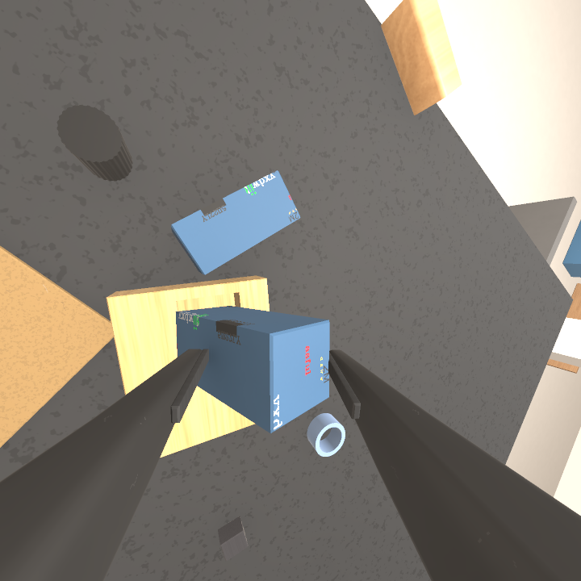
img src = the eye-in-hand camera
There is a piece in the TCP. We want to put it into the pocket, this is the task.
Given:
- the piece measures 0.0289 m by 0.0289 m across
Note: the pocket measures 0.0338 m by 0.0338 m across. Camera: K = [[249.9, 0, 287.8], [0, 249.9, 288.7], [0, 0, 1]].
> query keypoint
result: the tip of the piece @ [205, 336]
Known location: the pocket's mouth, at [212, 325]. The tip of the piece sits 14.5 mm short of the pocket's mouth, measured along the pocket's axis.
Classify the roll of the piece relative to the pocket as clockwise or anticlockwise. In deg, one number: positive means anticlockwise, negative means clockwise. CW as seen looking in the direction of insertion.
-7

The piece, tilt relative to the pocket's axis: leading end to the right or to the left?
left

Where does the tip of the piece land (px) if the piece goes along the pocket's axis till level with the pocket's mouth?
[202, 329]

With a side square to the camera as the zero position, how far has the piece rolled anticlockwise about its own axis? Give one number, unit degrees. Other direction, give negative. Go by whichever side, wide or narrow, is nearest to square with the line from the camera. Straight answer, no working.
+27

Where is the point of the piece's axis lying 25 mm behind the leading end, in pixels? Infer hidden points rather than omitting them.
[233, 346]

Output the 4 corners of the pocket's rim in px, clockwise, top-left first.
[175, 300], [239, 292], [244, 347], [184, 360]

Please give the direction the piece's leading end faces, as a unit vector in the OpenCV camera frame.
[-0.72, -0.03, 0.69]

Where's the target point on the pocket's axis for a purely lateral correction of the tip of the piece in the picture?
[216, 332]

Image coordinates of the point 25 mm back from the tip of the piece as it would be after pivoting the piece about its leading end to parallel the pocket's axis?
[211, 354]
